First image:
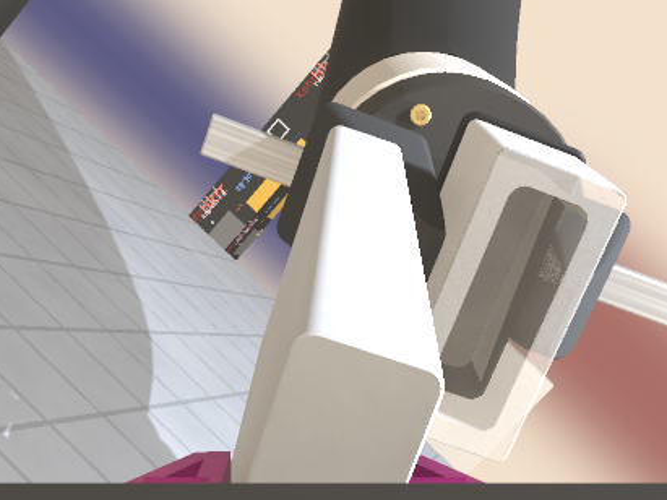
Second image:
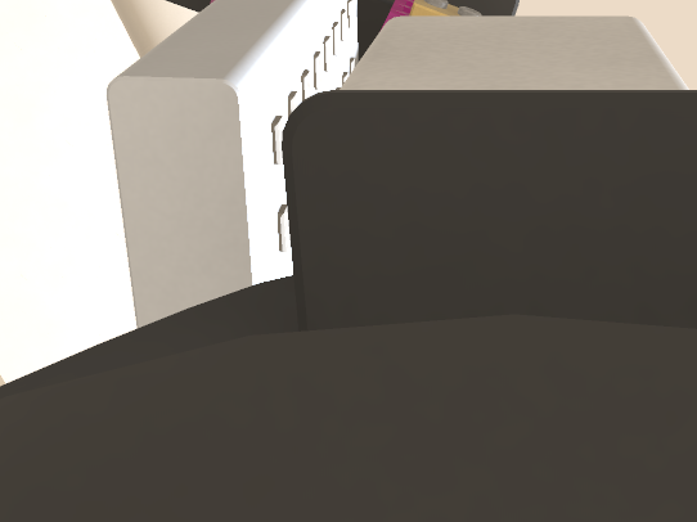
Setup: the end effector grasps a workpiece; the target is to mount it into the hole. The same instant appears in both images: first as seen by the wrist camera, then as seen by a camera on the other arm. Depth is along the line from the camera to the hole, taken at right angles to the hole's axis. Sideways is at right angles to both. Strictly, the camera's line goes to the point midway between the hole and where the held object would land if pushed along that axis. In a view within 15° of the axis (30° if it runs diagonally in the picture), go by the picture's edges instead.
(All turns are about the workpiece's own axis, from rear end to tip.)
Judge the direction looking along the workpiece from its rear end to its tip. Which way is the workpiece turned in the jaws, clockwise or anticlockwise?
clockwise
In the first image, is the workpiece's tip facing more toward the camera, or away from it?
away
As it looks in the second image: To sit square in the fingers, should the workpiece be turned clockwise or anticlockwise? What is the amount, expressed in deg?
clockwise, 18 deg
